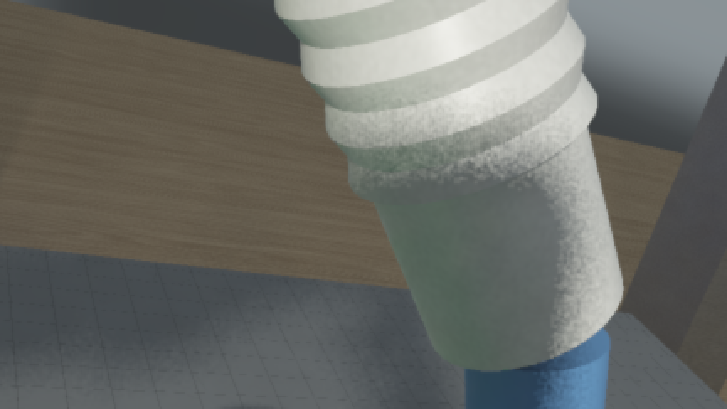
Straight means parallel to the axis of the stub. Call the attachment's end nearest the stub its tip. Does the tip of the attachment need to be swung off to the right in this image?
No.
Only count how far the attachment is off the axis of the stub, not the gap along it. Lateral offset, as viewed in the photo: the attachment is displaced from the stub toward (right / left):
Left
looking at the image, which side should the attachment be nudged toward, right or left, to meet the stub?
right
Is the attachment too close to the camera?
Yes.
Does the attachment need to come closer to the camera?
No.
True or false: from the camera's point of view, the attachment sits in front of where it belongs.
True
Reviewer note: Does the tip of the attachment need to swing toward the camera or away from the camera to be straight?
The tip needs to swing 9.7° toward the camera.
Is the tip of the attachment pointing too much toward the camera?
No
